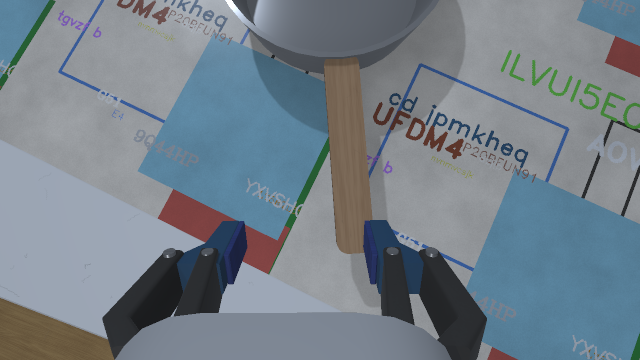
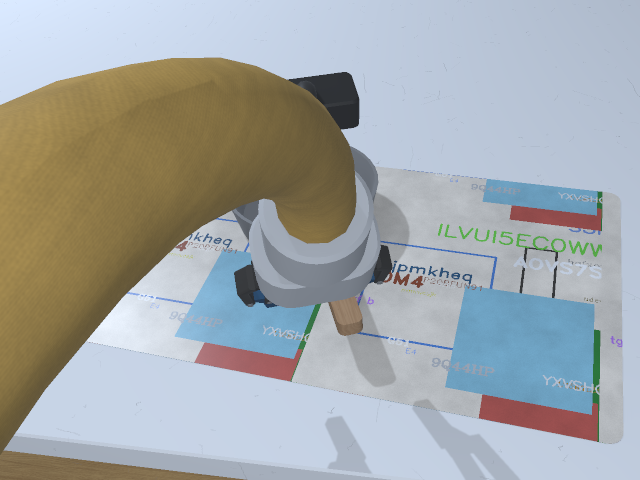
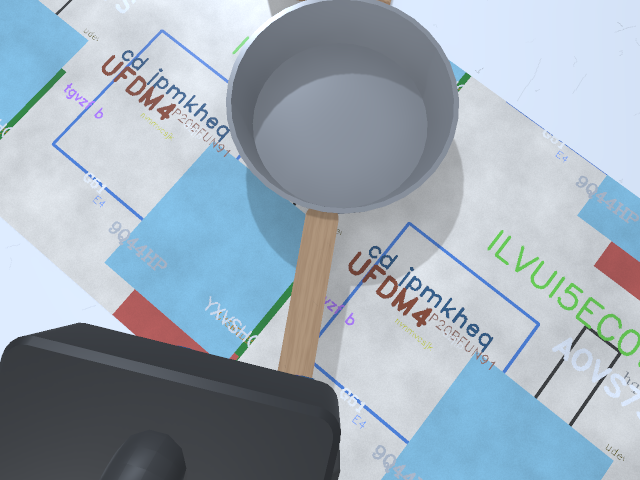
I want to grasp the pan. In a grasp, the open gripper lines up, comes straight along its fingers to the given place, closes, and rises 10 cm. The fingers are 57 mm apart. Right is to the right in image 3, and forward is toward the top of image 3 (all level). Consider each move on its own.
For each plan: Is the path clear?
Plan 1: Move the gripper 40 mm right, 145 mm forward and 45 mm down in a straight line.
No.
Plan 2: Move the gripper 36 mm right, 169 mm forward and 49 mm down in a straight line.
No.
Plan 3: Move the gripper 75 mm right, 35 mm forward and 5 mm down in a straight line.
Yes.
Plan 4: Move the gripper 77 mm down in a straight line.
No.
